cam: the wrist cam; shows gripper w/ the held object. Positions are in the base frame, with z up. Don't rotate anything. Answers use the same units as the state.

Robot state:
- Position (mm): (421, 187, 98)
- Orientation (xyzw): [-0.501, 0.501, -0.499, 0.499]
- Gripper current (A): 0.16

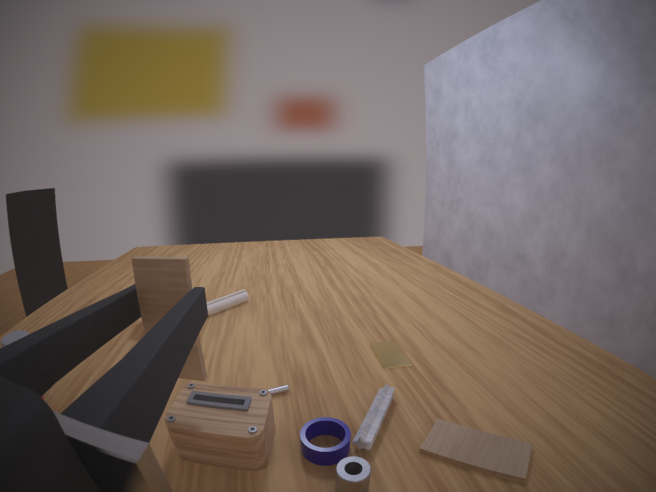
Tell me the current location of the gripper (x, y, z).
(421, 187, 98)
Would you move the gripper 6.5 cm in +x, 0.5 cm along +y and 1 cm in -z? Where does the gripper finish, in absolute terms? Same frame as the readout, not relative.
(486, 192, 88)
